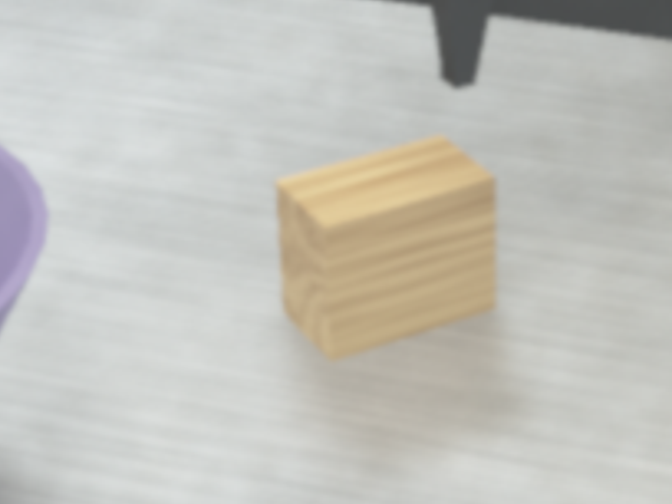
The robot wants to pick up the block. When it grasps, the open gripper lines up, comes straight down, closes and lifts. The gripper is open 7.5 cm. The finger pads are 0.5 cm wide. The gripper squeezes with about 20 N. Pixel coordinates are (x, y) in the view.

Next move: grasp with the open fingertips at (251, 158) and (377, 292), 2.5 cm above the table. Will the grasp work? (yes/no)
yes
